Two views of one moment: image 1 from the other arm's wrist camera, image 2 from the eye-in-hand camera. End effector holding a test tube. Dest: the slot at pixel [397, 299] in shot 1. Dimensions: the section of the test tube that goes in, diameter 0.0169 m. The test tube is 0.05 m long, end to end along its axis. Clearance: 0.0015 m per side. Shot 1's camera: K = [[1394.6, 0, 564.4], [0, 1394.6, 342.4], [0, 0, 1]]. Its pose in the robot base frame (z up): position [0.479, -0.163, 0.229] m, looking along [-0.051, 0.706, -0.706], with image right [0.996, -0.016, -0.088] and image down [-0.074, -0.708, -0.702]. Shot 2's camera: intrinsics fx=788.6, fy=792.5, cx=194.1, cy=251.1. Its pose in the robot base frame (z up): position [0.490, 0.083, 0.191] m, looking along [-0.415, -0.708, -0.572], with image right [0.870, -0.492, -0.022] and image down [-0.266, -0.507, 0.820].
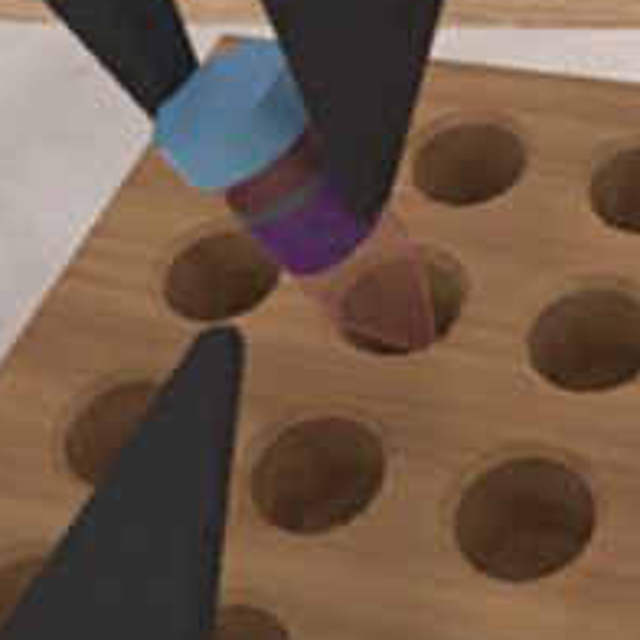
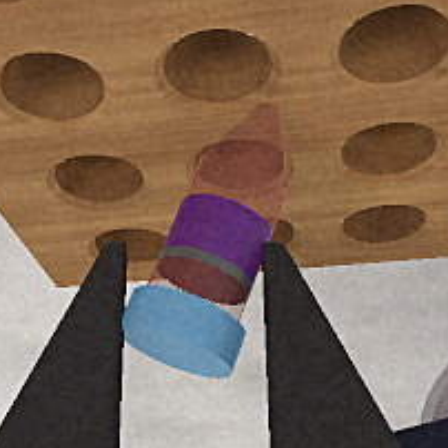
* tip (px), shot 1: [423, 341]
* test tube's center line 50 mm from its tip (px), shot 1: [216, 93]
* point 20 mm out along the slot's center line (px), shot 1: [366, 211]
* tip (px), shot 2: [269, 110]
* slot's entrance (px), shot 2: [217, 74]
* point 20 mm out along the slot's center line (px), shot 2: [219, 167]
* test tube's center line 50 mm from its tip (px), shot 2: [174, 351]
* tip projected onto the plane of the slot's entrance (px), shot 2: [269, 99]
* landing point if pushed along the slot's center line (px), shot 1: [427, 351]

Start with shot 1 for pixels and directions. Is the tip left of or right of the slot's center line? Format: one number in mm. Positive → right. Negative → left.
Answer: 1.8

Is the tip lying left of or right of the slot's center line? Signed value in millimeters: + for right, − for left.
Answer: 1.8

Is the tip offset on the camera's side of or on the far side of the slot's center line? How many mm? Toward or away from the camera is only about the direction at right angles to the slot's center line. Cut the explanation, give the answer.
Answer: camera's side, 12.0 mm

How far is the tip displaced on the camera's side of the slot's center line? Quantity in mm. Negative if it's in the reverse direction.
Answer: 12.0

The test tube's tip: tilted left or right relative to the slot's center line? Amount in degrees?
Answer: right, 17°

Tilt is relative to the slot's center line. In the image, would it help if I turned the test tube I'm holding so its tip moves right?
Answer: No

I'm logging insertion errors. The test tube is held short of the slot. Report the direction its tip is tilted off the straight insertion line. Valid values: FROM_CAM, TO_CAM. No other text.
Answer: TO_CAM

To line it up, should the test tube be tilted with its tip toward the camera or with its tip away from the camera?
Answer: Tilt it 12° with its tip away from the camera.

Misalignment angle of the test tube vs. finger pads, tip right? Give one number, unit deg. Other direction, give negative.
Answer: 21
